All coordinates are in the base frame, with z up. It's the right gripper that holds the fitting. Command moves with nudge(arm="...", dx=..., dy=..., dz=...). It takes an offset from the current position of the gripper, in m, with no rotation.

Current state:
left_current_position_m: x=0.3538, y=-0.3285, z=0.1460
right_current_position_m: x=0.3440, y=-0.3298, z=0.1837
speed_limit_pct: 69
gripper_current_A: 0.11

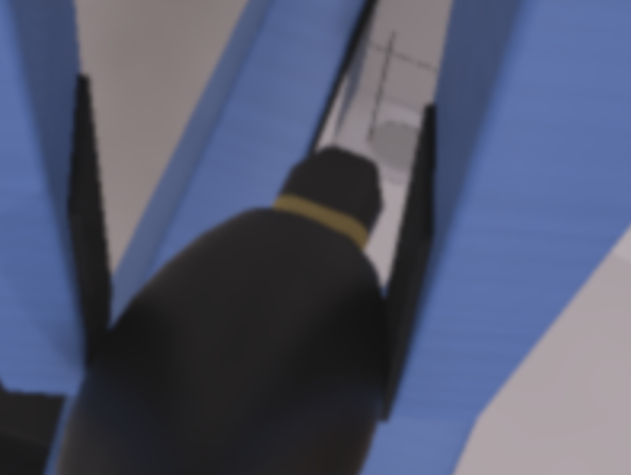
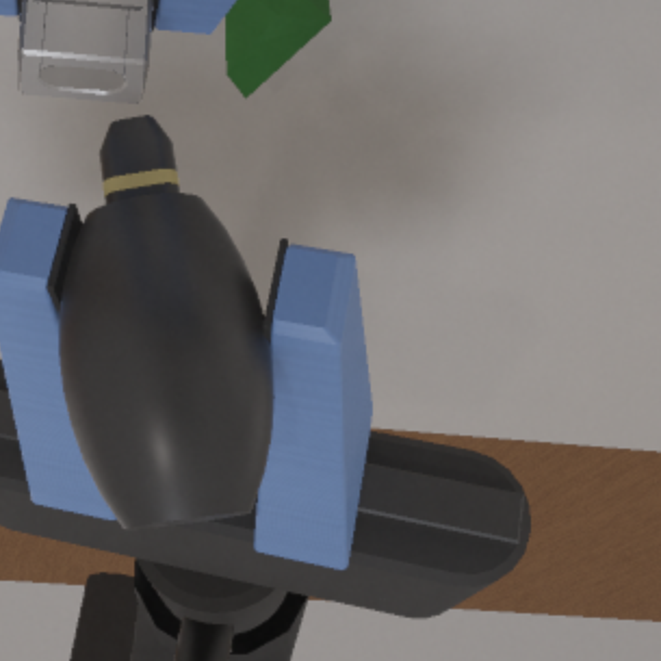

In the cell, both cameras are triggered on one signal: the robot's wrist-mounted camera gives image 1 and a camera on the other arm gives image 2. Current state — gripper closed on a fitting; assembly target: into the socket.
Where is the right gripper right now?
x=0.3440, y=-0.3298, z=0.1837
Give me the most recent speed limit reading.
69%
